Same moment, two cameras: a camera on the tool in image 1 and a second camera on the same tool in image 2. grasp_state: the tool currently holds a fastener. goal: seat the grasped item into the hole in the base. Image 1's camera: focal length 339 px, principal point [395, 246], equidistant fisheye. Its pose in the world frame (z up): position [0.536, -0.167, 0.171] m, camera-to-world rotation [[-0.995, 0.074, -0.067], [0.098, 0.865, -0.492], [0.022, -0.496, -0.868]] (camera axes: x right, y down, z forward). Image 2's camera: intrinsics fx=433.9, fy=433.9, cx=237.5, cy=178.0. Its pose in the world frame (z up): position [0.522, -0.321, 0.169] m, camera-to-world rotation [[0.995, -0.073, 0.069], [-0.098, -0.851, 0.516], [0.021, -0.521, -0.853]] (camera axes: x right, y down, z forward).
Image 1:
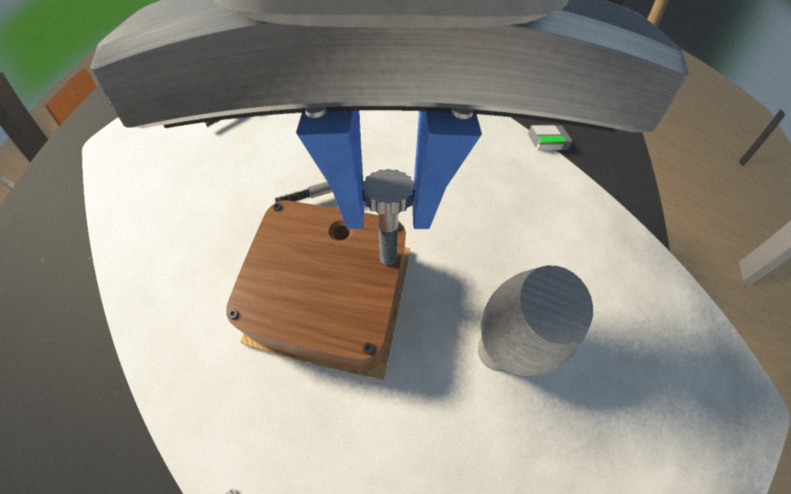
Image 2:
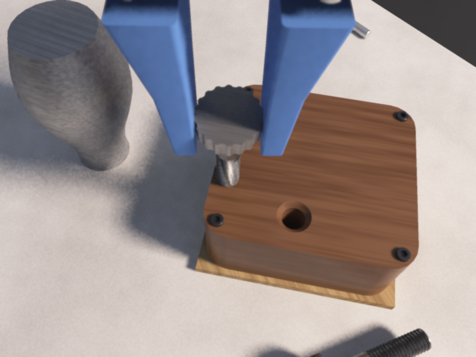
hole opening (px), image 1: [340, 230]
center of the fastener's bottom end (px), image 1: [388, 258]
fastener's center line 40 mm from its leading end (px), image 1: [388, 192]
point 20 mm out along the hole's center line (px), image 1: [335, 205]
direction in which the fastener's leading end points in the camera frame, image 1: [-0.02, 0.62, 0.78]
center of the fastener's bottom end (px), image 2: [228, 177]
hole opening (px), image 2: [294, 216]
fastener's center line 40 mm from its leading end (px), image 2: [228, 121]
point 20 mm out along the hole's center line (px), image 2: [302, 187]
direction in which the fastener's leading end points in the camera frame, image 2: [-0.03, 0.39, 0.92]
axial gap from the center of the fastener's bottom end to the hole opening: 0.7 mm
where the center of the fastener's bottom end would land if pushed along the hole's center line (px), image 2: [228, 178]
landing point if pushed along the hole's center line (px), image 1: [388, 258]

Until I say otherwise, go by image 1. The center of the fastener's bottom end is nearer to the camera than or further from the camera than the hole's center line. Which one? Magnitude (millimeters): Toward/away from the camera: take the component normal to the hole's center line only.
nearer, 18.2 mm

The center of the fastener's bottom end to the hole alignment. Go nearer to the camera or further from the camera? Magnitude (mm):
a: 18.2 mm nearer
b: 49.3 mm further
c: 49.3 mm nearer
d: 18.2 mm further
d

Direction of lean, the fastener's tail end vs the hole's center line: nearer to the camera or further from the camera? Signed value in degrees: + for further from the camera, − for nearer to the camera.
8.7

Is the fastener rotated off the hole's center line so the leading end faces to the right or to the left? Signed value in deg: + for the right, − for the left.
-1.0

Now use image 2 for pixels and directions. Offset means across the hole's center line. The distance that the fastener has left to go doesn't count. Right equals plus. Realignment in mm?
24.9 mm

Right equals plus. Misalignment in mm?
-24.9 mm

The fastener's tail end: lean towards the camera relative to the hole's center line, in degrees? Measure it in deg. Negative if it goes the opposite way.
8.6

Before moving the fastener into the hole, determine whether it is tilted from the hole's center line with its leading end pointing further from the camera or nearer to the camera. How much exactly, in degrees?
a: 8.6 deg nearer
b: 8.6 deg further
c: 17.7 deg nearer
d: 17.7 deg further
b
